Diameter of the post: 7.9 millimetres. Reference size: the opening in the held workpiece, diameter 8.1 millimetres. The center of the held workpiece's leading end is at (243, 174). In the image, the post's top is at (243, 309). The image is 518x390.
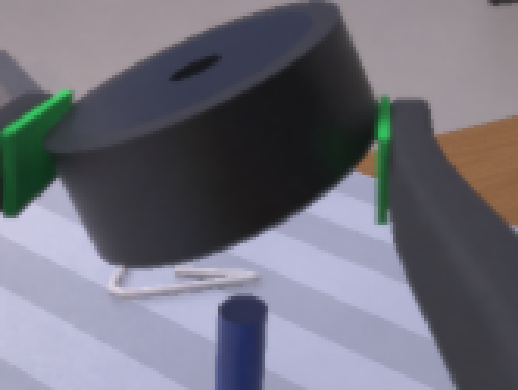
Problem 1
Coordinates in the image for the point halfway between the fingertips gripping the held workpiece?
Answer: (226, 129)
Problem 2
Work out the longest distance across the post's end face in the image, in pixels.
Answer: 50
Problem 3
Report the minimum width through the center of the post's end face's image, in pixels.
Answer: 30
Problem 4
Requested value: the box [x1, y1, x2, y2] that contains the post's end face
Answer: [218, 294, 268, 324]
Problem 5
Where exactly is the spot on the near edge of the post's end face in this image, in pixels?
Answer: (242, 324)
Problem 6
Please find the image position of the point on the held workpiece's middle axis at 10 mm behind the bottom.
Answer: (217, 116)
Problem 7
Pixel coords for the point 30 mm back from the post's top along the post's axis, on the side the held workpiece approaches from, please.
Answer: (251, 131)
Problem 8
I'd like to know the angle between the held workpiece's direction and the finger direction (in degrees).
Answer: 83.8
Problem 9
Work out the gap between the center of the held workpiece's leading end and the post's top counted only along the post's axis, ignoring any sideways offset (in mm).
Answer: 24.3
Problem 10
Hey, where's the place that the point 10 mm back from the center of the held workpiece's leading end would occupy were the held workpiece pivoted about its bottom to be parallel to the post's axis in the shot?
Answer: (246, 111)
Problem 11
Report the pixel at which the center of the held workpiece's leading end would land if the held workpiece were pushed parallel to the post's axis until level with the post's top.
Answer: (236, 320)
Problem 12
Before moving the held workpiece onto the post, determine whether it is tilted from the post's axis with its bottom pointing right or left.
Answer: Right
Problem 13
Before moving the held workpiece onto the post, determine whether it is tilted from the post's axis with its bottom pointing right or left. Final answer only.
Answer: Right
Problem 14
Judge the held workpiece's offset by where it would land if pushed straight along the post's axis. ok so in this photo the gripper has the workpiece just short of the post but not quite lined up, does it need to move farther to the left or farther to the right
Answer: farther to the right
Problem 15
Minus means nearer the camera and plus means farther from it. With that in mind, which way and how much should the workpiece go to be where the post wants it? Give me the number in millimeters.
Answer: +2.8 mm
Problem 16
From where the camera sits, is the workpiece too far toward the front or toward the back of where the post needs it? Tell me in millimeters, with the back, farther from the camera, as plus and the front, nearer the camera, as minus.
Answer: -2.8 mm
